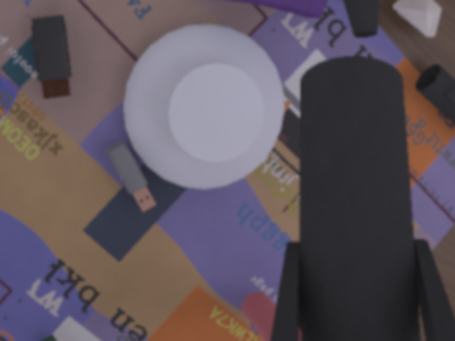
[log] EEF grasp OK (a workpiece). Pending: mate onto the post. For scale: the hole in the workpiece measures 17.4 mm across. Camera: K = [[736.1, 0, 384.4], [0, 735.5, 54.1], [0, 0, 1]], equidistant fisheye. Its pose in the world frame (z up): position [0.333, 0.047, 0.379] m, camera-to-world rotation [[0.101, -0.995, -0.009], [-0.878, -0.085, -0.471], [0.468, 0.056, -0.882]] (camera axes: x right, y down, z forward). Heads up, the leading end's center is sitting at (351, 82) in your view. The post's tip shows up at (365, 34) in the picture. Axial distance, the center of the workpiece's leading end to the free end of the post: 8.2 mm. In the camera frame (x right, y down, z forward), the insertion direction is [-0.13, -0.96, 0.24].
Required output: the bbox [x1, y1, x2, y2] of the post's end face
[353, 30, 377, 38]

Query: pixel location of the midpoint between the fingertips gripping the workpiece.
(356, 253)

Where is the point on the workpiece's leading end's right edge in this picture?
(403, 79)

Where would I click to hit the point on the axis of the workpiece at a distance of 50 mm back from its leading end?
(360, 336)

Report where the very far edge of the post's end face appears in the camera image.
(365, 37)

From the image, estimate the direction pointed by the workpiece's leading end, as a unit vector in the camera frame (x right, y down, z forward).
[-0.05, -0.85, 0.53]

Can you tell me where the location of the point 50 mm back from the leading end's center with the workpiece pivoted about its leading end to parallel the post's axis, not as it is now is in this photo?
(384, 335)

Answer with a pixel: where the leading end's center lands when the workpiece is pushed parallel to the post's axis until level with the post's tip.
(346, 42)

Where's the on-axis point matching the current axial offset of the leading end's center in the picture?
(370, 75)

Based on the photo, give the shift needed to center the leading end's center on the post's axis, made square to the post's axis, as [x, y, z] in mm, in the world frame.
[1.9, -1.4, 5.2]

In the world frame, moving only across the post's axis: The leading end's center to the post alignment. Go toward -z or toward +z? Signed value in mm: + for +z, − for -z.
5.2

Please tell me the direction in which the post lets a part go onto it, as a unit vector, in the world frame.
[0.94, 0.08, -0.32]

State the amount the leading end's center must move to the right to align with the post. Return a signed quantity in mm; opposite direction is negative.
3.9

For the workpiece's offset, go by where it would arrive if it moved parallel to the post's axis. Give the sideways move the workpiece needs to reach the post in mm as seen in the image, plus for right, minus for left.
+3.9 mm

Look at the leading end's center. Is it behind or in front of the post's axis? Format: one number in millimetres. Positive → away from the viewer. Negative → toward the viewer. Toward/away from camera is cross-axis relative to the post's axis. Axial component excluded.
4.2

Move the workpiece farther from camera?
No

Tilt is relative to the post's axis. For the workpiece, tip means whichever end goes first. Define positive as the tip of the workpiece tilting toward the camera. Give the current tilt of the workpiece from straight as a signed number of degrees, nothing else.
-18

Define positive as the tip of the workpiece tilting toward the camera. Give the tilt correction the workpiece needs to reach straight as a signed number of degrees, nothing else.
18

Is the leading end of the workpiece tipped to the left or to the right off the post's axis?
Right

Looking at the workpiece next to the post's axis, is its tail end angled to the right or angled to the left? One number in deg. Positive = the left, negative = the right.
4
